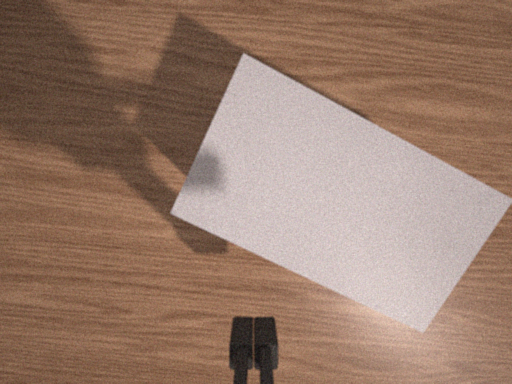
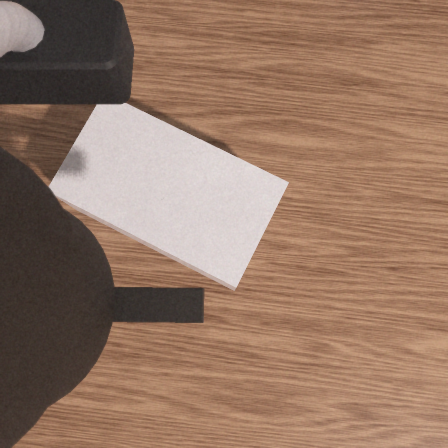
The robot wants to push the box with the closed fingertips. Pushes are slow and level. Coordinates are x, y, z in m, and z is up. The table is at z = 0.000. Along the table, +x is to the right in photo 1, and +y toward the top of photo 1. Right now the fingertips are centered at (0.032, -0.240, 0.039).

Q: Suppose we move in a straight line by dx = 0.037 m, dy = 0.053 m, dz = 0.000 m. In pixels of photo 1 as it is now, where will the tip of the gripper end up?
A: (334, 224)

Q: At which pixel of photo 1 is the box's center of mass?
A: (321, 195)

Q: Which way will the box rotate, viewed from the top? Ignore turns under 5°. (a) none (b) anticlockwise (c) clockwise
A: b

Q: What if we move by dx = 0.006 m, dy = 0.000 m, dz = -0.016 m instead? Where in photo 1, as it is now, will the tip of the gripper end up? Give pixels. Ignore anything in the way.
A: (265, 307)

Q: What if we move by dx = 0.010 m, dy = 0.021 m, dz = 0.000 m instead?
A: (275, 287)

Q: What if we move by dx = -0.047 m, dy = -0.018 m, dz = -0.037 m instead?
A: (183, 312)
